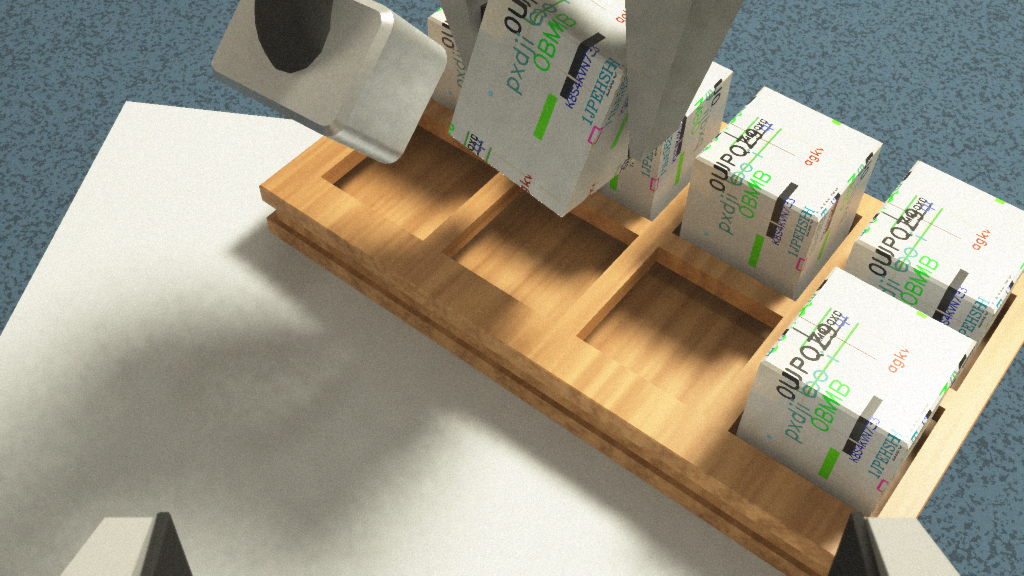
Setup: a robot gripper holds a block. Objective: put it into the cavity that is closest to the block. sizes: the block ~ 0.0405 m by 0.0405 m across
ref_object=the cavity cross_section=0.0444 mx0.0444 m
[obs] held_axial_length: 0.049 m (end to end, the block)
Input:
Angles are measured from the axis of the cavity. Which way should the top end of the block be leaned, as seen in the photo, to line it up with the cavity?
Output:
Left
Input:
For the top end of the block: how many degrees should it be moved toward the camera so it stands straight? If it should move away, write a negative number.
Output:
+5°
